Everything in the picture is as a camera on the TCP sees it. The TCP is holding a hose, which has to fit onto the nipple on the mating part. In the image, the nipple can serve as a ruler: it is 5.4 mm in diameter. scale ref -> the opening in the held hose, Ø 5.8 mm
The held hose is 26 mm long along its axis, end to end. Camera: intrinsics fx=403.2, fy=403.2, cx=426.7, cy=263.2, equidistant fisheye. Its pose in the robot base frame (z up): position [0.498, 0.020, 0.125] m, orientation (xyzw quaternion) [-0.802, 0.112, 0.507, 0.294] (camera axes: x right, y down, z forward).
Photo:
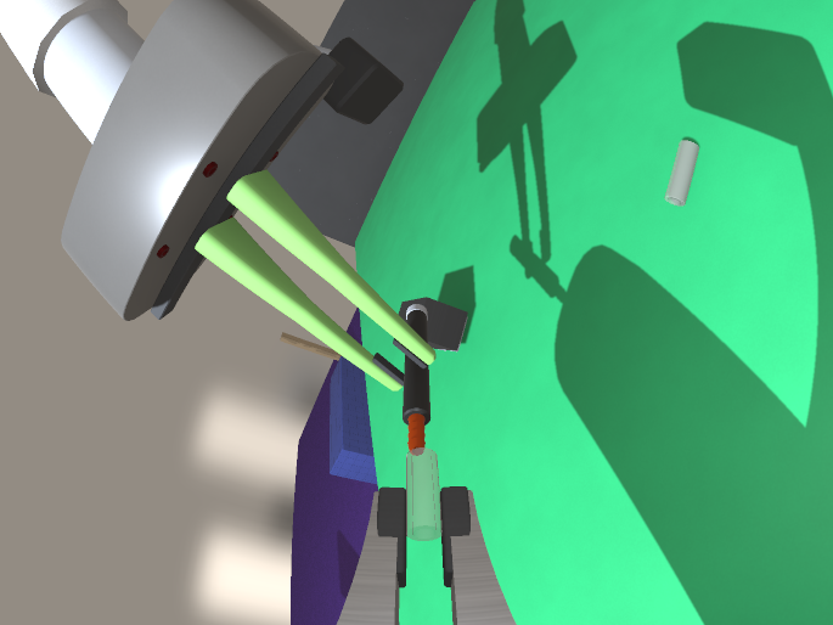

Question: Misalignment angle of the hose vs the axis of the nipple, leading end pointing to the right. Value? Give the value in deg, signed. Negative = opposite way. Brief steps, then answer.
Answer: Leading end at (421, 456)
20 mm back along its center line: (423, 513)
If it were straight, that would be at (422, 513)
The difference has a component of 1.3 px to the right
At about 3.91 px/mm, that's 1.3 / 3.91 = 0.3 mm
Its back end leans asin(0.3 / 20) = 1° that way, so its leading end points to the left
So: -1

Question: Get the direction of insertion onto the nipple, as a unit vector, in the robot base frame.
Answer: [-0.50, 0.86, -0.12]

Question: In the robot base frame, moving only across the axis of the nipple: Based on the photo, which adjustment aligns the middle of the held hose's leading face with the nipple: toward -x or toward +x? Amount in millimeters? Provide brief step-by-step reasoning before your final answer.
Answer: Move to the right ≈ -1.5 mm, along [0.44, 0.13, -0.89]
Move away from the viewer ≈ 0.0 mm, along [-0.74, -0.50, -0.45]
x: -1.5 × 0.44 + 0.0 × -0.74 = -0.7 mm
So: -x, 0.7 mm

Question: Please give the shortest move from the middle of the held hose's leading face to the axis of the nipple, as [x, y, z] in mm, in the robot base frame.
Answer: [-0.7, -0.2, 1.3]

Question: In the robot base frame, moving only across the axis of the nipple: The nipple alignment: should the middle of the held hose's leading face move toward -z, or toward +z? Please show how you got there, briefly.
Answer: Move to the right ≈ -1.5 mm, along [0.44, 0.13, -0.89]
Move away from the viewer ≈ 0.0 mm, along [-0.74, -0.50, -0.45]
z: -1.5 × -0.89 + 0.0 × -0.45 = 1.3 mm
So: +z
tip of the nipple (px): (416, 451)
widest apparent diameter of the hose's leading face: 31 px
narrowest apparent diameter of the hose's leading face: 19 px
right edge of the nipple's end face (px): (423, 451)
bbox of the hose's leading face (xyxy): [406, 446, 437, 465]
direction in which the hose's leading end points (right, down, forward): [-0.04, -0.41, 0.91]
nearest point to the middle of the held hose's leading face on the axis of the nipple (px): (416, 456)
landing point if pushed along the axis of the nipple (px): (421, 451)
